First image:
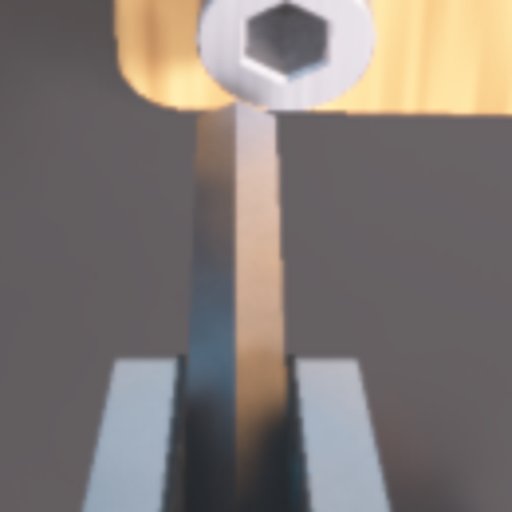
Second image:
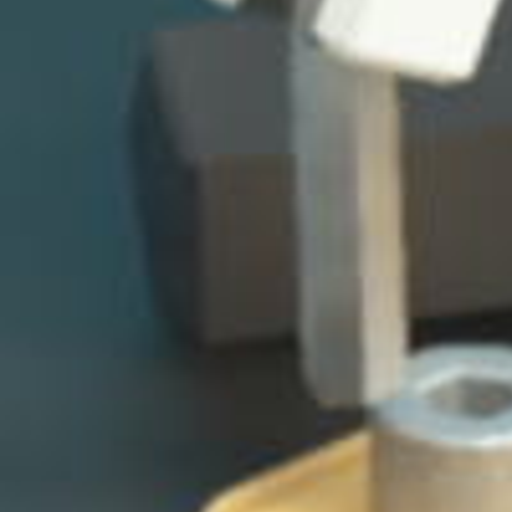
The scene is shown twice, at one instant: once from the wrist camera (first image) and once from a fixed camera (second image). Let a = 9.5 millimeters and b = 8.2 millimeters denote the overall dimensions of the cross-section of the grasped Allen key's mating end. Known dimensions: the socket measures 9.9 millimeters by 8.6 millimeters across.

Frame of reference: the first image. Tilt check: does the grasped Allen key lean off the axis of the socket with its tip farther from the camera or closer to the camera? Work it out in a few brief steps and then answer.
Tip at [236, 129]
30 mm back along its center line: [236, 377]
If it were straight, that would be at [226, 365]
The difference has a component of 12.4 px farther from the camera
At about 8.06 px/mm, that's 12.4 / 8.06 = 1.5 mm
Its tail end leans asin(1.5 / 30) = 3° that way, so its tip points closer to the camera
Final answer: closer

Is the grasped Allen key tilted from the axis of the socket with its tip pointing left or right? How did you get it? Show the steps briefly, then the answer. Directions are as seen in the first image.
Tip at [236, 129]
30 mm back along its center line: [236, 377]
If it were straight, that would be at [226, 365]
The difference has a component of 9.8 px right
At about 11.59 px/mm, that's 9.8 / 11.59 = 0.8 mm
Its tail end leans asin(0.8 / 30) = 2° that way, so its tip points left
Final answer: left

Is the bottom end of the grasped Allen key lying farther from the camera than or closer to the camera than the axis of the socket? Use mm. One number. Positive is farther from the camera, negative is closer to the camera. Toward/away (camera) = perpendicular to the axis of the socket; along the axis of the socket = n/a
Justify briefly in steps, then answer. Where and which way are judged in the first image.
The first image: tip at [236, 129], socket at [285, 42]
The second image: tip at [355, 384], socket at [472, 392]
Let g be the gap along the axis, d the offset away from the first image's camera, and s the offset to the right in the first image
s ≈ -5.1 mm
In the first image it looks 9.1 mm out along the axis: 0.6 g + 0.8 d + 0.02 s = 9.1
In the second image it looks 0.8 mm out along the axis: 0.89 g - 0.31 d - 0.33 s = 0.8
Solving: g = 2.4 mm, d = 9.7 mm
Final answer: 9.7

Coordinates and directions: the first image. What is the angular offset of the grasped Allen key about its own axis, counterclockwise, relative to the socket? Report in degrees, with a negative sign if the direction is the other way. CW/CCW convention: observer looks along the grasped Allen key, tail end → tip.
0

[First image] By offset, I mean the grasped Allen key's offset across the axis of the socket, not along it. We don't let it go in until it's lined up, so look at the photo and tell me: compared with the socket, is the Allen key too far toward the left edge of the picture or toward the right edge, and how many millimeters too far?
Toward the left edge, 5.1 mm
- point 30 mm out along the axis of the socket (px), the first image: [287, 261]
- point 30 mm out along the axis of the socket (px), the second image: [469, 90]
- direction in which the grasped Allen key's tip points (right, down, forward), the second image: [0.04, 0.92, 0.39]
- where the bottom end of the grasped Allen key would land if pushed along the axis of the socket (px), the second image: [355, 408]
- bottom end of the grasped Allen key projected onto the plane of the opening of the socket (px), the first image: [236, 114]

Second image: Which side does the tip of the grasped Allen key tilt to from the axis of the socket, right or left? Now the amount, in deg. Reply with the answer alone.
1° right
